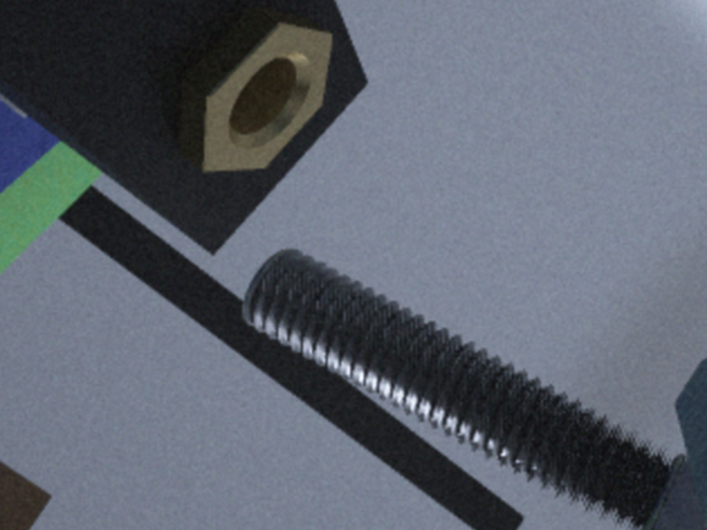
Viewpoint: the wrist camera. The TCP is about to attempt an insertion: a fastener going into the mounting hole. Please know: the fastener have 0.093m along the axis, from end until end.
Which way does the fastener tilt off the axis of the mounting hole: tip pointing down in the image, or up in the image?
Down

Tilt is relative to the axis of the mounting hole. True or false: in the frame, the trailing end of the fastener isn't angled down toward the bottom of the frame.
True

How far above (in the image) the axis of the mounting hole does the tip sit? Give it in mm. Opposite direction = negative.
-26.7
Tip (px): (270, 285)
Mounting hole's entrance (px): (271, 101)
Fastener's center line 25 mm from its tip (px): (387, 348)
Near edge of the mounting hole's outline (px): (253, 84)
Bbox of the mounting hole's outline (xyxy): [237, 62, 304, 139]
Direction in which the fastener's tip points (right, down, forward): [-0.88, -0.41, 0.22]
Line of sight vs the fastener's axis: 64 degrees
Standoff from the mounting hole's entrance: 19.9 mm
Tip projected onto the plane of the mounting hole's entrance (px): (190, 224)
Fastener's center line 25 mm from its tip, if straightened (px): (378, 366)
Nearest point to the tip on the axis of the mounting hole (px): (354, 158)
